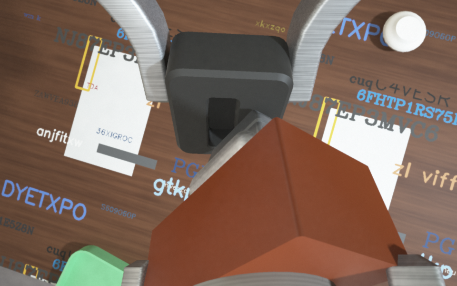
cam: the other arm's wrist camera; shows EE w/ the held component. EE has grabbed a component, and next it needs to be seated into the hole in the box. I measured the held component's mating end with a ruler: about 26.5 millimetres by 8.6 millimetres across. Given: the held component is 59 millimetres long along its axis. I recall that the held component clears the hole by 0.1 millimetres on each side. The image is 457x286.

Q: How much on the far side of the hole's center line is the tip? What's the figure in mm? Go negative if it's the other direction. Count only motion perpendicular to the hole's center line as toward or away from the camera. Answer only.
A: 0.6
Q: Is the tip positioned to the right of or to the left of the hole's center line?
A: Right
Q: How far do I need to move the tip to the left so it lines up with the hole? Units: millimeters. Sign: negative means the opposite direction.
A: 5.9
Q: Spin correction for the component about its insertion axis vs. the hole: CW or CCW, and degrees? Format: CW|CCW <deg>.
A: CCW 32
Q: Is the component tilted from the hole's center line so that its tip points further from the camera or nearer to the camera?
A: Further
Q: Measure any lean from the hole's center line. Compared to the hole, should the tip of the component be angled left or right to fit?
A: Right.
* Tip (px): (240, 136)
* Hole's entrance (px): (221, 126)
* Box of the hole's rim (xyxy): [207, 98, 238, 148]
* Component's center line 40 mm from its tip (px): (250, 265)
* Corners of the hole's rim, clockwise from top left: (207, 98), (238, 99), (232, 148), (208, 147)
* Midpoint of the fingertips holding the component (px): (251, 260)
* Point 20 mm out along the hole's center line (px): (220, 184)
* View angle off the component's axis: 47°
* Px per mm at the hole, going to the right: 3.1
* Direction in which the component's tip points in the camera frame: [-0.03, -0.74, 0.67]
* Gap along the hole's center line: 3.2 mm
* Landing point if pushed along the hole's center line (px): (240, 127)
